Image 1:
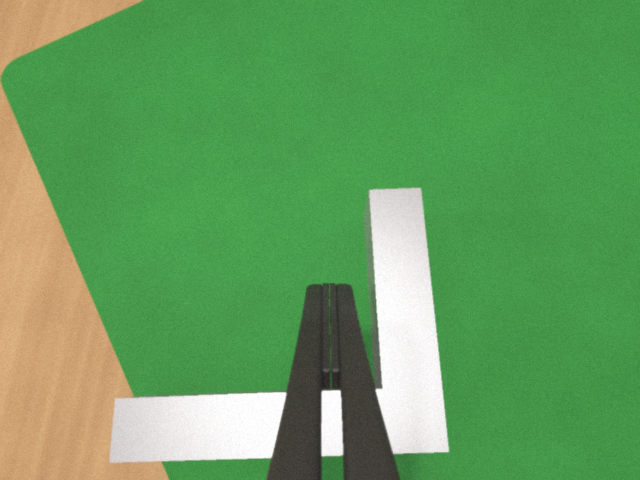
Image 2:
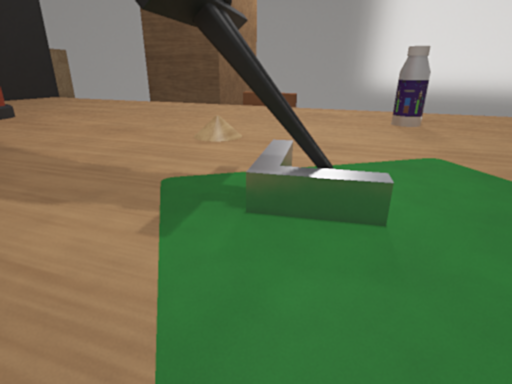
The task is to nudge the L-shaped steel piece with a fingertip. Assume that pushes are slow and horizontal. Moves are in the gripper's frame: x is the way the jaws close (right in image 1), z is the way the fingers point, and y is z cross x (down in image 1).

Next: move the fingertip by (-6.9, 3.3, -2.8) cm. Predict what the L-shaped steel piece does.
It slides, and turns counterclockwise by about 15° (seen from above).
